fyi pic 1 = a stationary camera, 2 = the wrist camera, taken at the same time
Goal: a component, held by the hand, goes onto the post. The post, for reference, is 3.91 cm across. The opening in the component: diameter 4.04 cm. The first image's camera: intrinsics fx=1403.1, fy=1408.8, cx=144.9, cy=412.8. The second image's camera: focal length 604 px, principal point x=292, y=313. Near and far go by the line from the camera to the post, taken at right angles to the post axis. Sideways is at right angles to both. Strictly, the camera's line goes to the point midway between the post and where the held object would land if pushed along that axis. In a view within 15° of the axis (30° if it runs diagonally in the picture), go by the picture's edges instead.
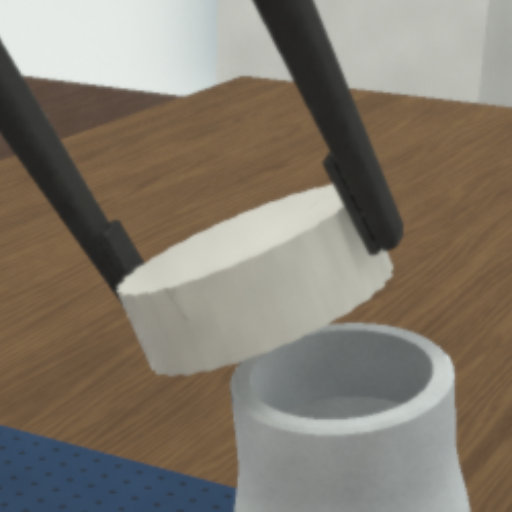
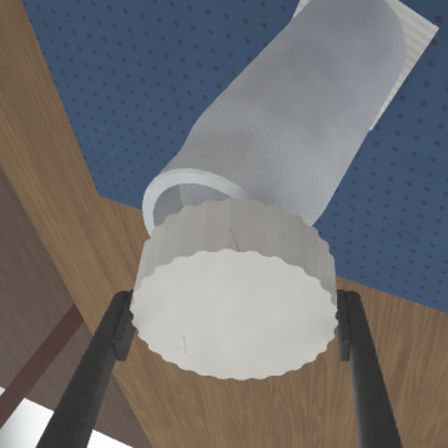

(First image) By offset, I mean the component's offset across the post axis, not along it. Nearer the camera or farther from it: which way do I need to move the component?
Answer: Nearer the camera.
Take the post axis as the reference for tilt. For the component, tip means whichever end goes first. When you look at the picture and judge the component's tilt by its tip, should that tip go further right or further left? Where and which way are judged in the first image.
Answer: The tip should go further left.
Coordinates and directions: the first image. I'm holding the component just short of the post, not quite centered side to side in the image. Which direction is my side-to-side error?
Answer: Leftward.
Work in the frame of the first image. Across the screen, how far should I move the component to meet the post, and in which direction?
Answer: 11.4 mm to the right
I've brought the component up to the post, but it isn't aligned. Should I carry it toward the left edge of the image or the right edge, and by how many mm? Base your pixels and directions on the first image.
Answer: The right edge, 11.4 mm
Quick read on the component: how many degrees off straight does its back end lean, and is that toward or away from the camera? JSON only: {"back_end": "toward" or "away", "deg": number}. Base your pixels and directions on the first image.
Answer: {"back_end": "away", "deg": 12}
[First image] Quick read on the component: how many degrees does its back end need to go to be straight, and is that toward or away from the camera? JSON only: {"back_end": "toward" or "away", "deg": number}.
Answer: {"back_end": "toward", "deg": 12}
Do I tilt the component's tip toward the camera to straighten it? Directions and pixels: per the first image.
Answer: No.
